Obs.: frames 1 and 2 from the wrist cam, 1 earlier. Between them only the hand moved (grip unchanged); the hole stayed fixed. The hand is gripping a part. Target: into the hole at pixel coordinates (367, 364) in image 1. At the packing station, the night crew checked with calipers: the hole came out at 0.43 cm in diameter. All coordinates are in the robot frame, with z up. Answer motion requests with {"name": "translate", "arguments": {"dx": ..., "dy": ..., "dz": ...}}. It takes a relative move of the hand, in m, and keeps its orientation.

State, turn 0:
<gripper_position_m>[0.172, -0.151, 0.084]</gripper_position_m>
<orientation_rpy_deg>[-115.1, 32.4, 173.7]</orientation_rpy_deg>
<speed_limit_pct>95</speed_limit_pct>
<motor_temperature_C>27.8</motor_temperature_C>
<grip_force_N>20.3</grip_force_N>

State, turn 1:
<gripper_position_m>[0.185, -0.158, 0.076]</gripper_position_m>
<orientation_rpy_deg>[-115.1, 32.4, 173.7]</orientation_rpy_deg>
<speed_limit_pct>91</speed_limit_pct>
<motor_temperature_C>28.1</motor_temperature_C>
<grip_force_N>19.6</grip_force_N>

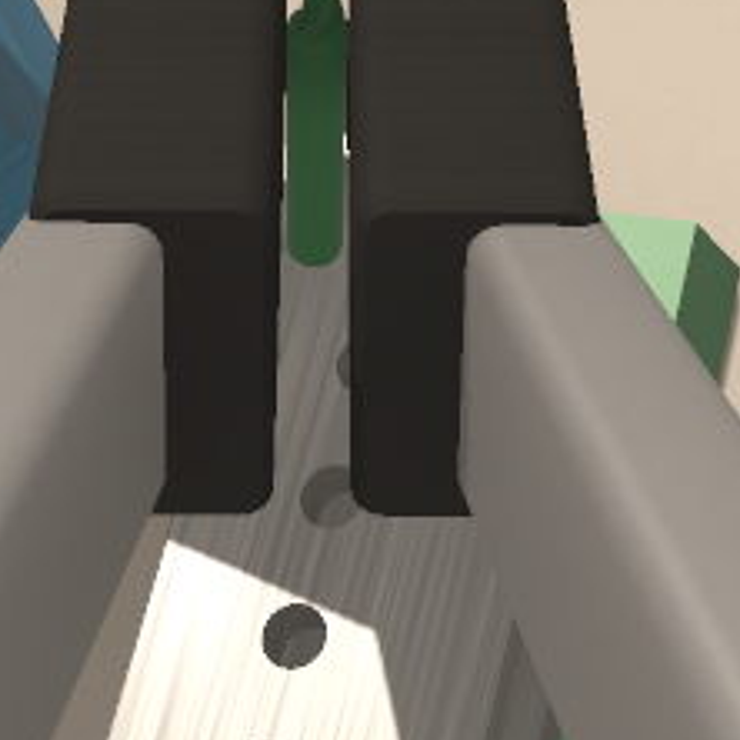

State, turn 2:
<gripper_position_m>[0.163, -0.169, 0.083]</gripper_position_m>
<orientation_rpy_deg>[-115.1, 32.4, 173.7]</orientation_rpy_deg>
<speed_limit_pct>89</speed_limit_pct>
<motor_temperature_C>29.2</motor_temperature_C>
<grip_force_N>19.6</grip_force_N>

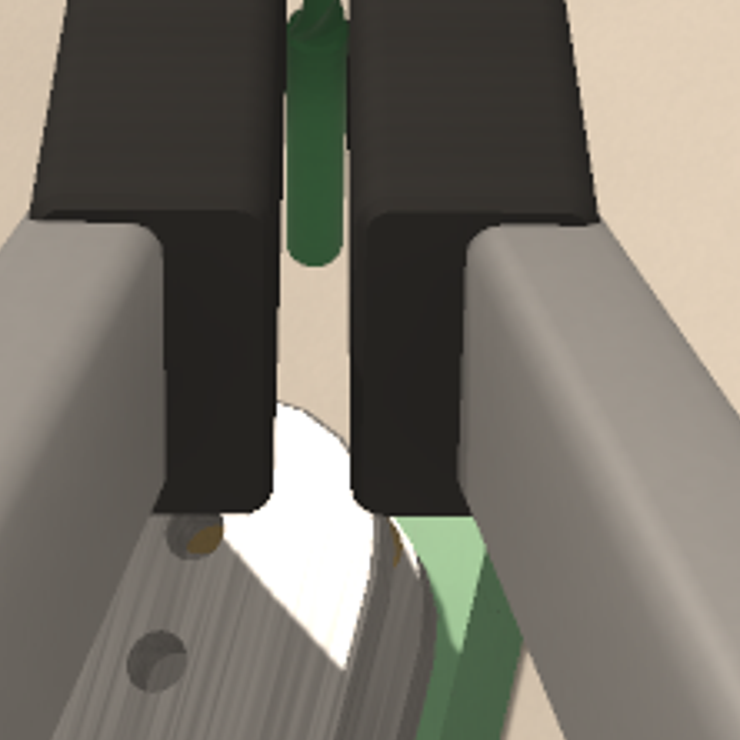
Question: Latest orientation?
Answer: [-115.1, 32.4, 173.7]
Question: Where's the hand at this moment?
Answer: [0.163, -0.169, 0.083]
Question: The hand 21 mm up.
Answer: {"name": "translate", "arguments": {"dx": 0.000, "dy": 0.000, "dz": 0.021}}
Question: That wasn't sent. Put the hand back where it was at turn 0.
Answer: {"name": "translate", "arguments": {"dx": 0.009, "dy": 0.018, "dz": 0.001}}
